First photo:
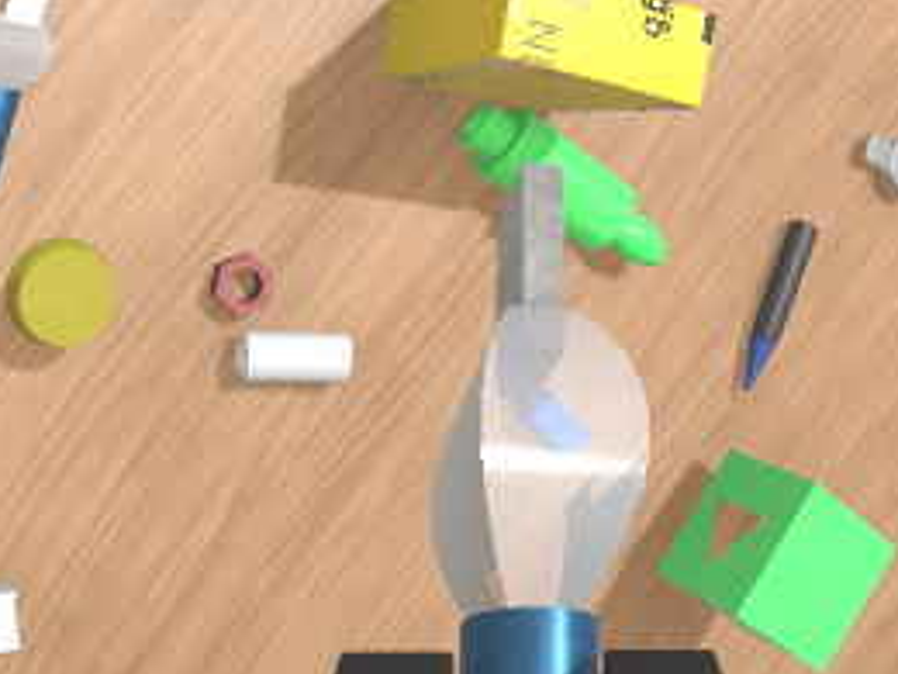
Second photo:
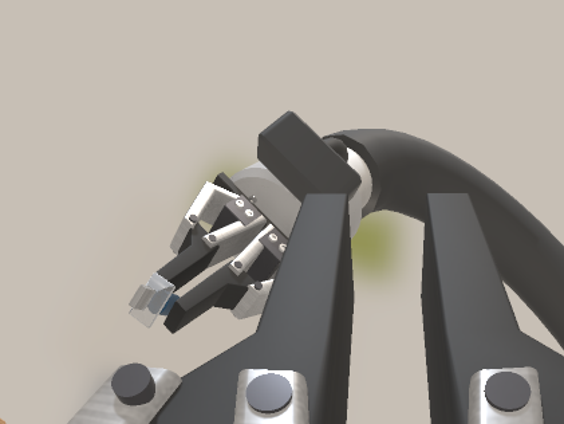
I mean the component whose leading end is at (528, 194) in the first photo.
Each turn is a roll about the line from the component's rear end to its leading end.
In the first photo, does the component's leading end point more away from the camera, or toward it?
Away
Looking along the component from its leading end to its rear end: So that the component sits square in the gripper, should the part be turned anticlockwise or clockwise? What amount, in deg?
Clockwise, 12.2°
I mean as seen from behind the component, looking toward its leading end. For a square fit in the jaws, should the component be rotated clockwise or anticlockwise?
Anticlockwise
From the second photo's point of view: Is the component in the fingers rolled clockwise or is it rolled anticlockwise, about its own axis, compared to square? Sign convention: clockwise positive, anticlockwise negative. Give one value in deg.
-12.2
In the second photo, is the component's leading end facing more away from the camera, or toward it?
Toward
